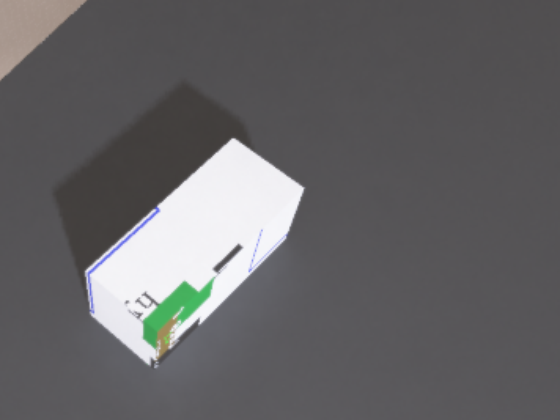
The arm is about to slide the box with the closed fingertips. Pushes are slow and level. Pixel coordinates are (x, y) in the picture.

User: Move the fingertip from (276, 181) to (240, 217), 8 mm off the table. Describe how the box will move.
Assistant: It slides along with almost no turn.
